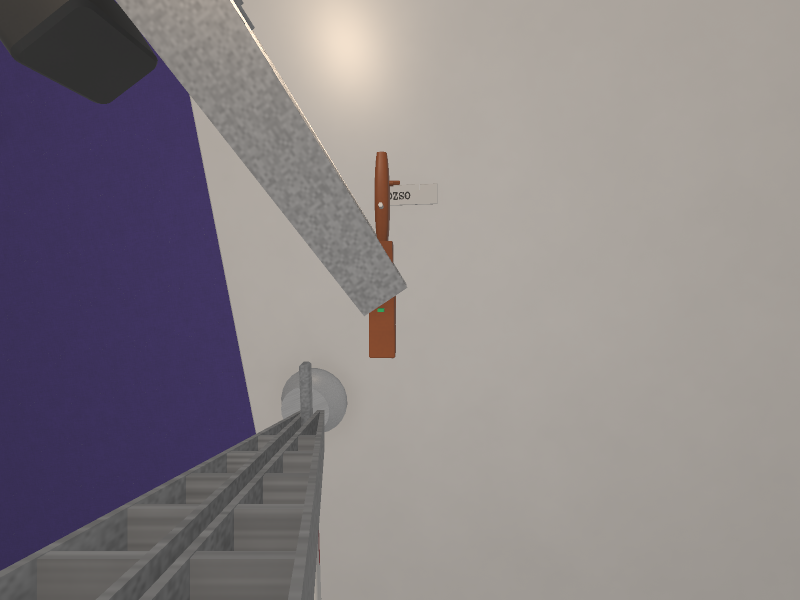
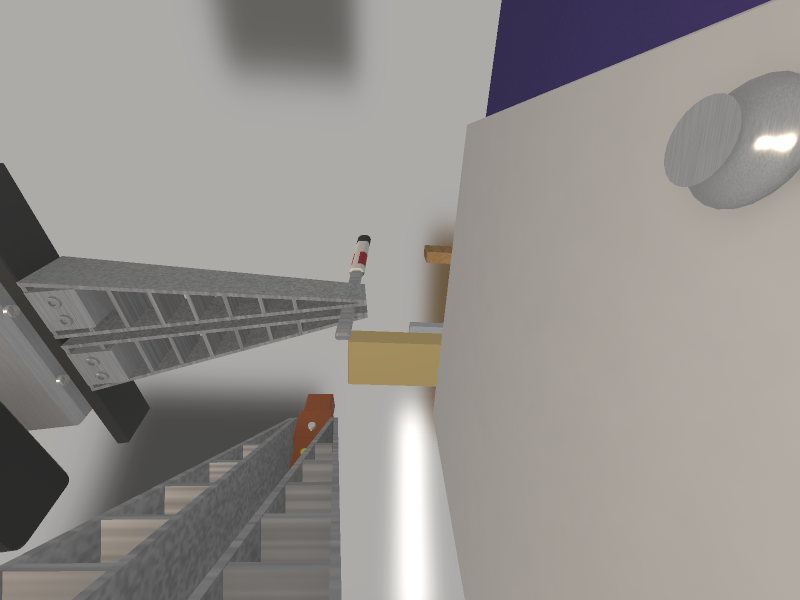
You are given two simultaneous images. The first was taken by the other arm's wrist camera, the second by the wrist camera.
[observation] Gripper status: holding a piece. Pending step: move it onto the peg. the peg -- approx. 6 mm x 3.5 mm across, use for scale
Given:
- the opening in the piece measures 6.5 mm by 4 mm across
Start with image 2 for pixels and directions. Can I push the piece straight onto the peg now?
No. Move the piece 2.2 mm to the right and 29.8 mm nearer to the camera. Then push it straight on.
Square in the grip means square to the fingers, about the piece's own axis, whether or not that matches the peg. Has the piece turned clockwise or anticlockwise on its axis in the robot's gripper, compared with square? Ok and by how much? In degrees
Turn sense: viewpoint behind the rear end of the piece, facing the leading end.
0°
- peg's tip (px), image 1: (305, 362)
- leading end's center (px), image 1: (383, 354)
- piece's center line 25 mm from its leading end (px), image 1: (382, 274)
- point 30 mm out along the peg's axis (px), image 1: (302, 276)
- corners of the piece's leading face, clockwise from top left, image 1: (372, 350), (396, 350), (395, 358), (368, 358)
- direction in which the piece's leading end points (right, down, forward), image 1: [0.00, 0.99, 0.12]
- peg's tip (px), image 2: (342, 337)
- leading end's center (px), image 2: (321, 400)
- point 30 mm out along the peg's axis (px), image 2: (329, 395)
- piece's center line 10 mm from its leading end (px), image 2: (317, 419)
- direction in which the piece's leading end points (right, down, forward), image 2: [0.00, -0.54, 0.84]
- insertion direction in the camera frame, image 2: [0.00, -0.54, 0.84]
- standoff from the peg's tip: 5.9 mm
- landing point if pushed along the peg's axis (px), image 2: (324, 389)
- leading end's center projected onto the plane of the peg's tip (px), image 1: (383, 372)
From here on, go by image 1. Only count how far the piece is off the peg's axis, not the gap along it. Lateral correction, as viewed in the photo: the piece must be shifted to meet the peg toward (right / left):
Left
